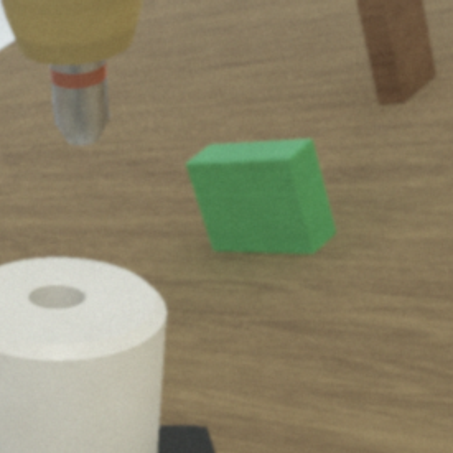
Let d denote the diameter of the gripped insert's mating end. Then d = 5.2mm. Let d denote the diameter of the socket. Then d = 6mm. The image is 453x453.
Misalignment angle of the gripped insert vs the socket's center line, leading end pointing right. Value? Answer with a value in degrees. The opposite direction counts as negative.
5

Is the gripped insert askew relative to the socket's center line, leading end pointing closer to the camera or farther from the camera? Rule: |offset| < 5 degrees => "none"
Farther

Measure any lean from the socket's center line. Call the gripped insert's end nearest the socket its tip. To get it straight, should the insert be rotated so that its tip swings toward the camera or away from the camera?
Toward the camera

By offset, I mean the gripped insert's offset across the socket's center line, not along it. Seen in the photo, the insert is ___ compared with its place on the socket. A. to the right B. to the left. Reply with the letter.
A

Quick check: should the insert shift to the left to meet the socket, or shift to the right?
It should shift to the left.

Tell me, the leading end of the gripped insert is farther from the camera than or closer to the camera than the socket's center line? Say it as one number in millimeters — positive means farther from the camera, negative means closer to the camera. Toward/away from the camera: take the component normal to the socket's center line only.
1

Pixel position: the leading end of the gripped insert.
(83, 137)

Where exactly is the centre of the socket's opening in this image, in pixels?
(56, 295)

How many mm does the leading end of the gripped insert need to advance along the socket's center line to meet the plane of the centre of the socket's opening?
16 mm

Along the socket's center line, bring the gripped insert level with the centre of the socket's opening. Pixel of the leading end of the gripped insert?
(80, 293)

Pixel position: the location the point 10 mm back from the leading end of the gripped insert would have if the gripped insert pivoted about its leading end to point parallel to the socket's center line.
(85, 28)
